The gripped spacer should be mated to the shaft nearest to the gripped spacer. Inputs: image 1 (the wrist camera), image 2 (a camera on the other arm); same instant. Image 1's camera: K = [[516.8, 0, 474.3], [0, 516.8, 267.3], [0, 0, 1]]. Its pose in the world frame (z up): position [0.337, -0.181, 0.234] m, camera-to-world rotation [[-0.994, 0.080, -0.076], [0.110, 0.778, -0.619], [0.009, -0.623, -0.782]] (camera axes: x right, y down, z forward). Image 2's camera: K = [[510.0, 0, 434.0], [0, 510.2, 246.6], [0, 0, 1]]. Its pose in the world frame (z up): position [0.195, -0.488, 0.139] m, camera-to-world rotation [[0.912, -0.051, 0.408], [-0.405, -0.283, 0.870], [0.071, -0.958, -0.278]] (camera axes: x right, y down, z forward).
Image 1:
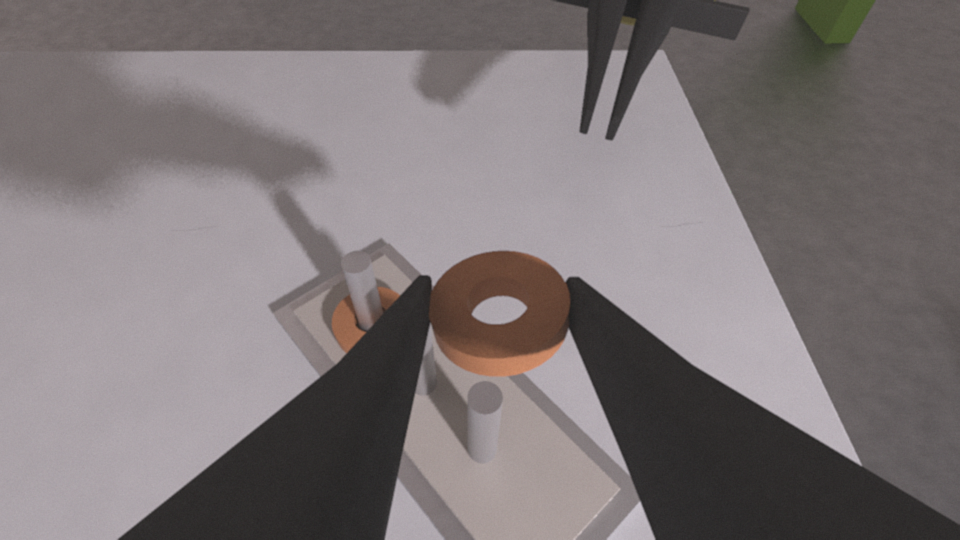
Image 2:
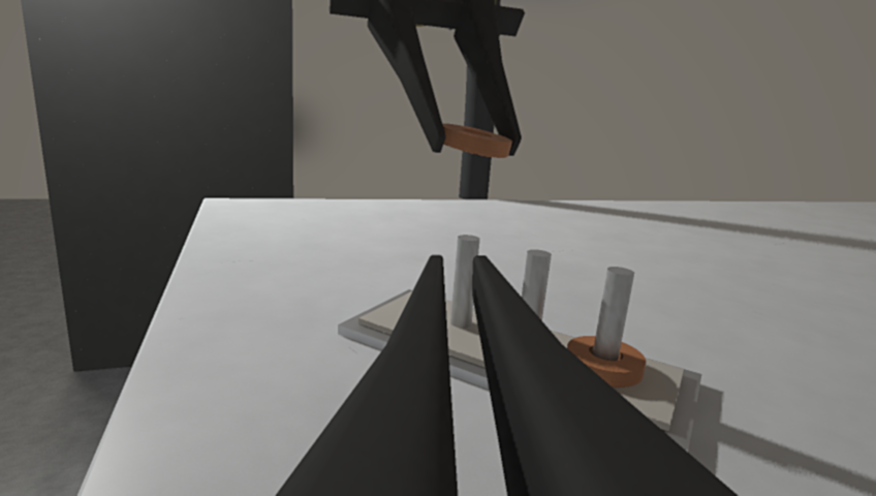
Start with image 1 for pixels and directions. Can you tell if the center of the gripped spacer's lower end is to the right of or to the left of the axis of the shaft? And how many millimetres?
right, 2.9 mm
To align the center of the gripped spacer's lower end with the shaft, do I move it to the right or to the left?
left
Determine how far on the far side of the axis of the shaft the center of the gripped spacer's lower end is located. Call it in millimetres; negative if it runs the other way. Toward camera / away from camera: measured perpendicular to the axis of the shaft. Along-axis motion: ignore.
1.3
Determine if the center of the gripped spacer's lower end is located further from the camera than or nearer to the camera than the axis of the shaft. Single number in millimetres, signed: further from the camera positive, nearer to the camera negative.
1.3
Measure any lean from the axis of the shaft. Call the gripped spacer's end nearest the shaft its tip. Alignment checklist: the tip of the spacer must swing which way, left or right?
left
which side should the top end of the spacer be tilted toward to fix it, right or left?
right
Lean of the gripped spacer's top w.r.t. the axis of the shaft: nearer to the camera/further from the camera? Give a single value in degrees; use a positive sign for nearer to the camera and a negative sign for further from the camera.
-5
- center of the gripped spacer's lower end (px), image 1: [500, 318]
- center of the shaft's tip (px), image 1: [485, 397]
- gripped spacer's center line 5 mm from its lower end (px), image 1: [498, 306]
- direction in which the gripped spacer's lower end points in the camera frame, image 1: [0.11, 0.70, 0.71]
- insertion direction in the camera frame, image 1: [-0.01, 0.62, 0.78]
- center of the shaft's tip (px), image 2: [468, 237]
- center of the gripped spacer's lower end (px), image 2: [472, 148]
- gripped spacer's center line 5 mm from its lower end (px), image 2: [474, 138]
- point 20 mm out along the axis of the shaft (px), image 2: [472, 201]
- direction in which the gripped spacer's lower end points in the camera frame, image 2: [-0.22, 0.92, 0.33]
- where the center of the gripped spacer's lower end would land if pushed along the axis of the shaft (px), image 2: [464, 238]
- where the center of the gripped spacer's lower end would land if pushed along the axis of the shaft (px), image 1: [493, 394]
